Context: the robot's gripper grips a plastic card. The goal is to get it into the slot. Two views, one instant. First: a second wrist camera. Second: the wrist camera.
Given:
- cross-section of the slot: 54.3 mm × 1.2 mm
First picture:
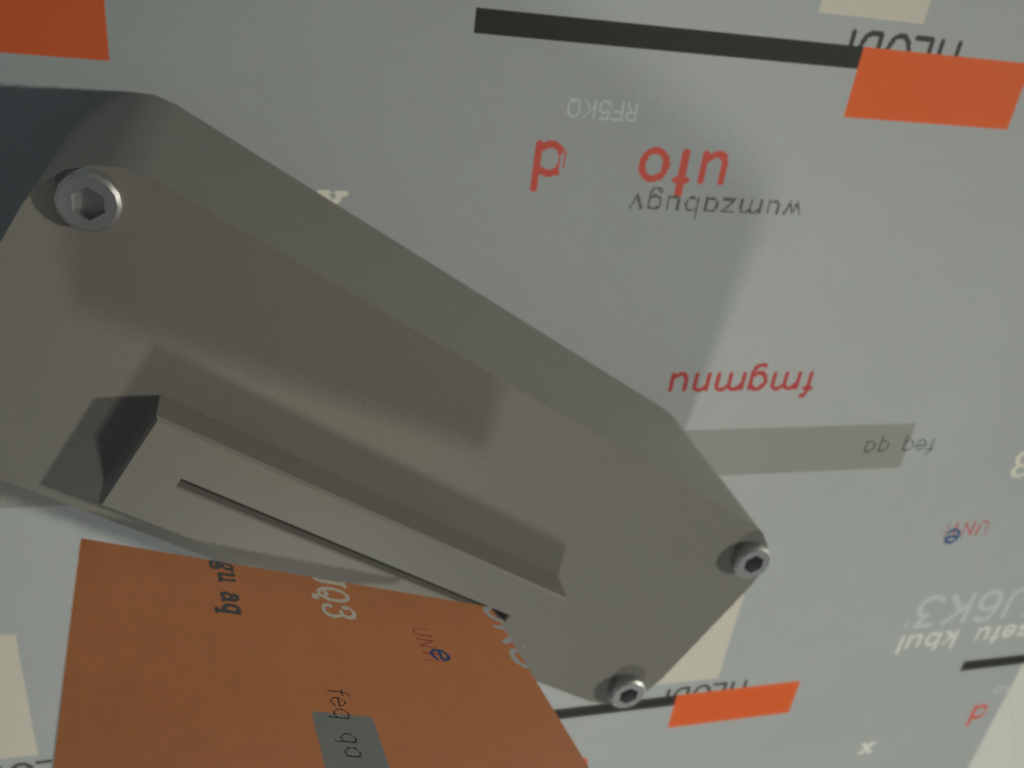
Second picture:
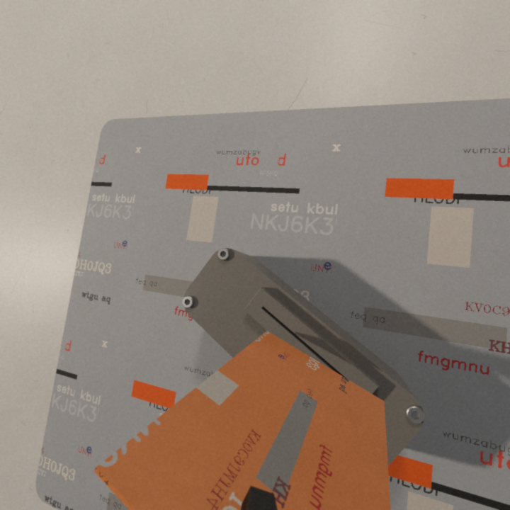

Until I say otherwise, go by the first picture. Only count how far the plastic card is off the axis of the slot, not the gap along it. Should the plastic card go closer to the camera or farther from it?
Farther
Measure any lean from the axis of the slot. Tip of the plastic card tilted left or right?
Left
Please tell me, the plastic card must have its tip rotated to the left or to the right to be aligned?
To the right.
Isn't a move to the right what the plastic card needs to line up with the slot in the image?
Yes
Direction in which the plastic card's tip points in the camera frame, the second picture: [0.40, -0.03, 0.92]
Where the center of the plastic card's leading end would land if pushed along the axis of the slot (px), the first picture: [302, 534]
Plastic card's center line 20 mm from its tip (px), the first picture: [335, 674]
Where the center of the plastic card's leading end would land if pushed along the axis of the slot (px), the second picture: [321, 358]
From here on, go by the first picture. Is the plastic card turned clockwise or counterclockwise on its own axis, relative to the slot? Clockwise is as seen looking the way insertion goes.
Counterclockwise
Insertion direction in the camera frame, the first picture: [-0.24, -0.48, 0.84]
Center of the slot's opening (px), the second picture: [305, 345]
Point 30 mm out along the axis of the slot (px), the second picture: [297, 361]
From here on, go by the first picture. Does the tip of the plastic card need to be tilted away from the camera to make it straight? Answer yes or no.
no
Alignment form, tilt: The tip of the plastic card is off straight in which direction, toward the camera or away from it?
The tip is off straight by 9° away from the camera.
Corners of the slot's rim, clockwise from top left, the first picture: [188, 483], [503, 613], [498, 619], [184, 490]
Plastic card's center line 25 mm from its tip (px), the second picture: [307, 392]
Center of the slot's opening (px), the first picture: [358, 557]
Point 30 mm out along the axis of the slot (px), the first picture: [385, 729]
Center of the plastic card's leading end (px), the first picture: [306, 578]
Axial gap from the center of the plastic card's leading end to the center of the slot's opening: 9.0 mm
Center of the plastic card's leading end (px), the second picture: [320, 363]
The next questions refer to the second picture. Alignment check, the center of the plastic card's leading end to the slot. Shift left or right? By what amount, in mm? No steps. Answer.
7.0 mm left
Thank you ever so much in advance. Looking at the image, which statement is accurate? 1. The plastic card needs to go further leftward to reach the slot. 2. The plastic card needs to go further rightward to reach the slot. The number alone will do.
1
